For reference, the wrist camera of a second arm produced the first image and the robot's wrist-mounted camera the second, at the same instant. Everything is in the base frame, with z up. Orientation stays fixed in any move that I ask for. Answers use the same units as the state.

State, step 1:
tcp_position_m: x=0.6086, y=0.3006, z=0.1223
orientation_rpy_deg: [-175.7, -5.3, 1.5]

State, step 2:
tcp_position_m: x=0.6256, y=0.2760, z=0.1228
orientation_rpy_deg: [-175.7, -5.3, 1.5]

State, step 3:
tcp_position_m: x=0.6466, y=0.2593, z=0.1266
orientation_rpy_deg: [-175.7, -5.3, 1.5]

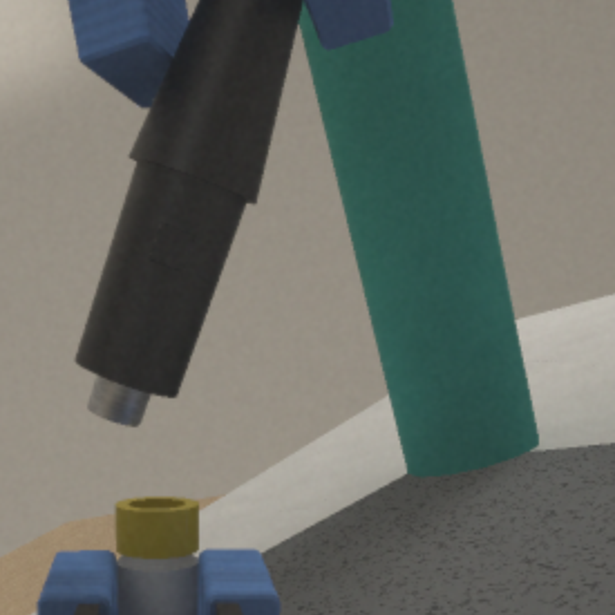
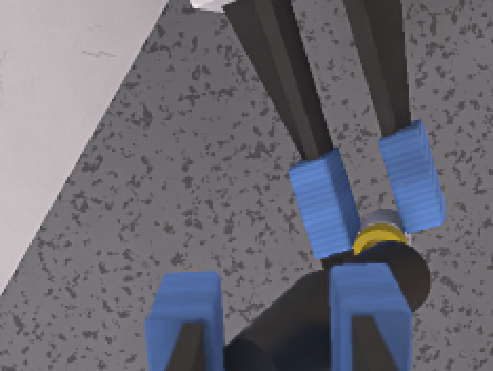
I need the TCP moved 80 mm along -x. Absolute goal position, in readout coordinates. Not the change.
x=0.5666, y=0.2593, z=0.1266
